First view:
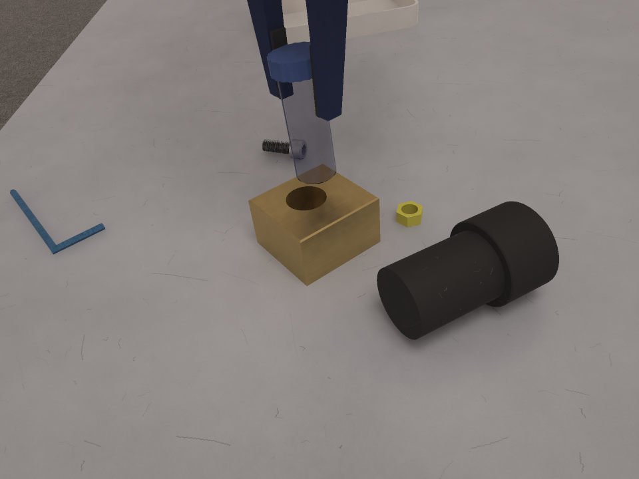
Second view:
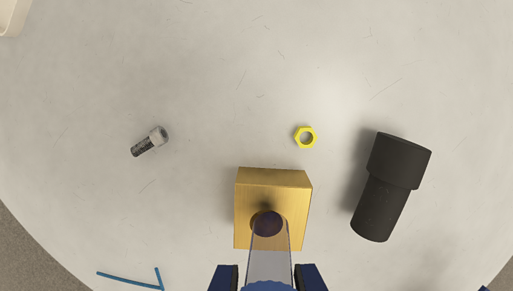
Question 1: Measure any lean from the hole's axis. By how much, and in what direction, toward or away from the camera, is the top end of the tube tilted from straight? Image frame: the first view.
2° away from the camera
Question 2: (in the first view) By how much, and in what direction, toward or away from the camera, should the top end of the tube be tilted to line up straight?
2° toward the camera
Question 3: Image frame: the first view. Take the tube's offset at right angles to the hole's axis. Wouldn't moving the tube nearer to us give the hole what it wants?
Yes
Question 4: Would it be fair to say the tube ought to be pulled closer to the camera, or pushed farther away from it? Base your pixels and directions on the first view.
pulled
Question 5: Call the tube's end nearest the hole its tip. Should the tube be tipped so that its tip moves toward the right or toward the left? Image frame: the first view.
Its tip should move toward the left.
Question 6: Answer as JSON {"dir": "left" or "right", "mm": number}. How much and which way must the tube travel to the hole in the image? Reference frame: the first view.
{"dir": "left", "mm": 6.4}
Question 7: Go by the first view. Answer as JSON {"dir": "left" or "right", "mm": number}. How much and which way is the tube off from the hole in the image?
{"dir": "right", "mm": 6.4}
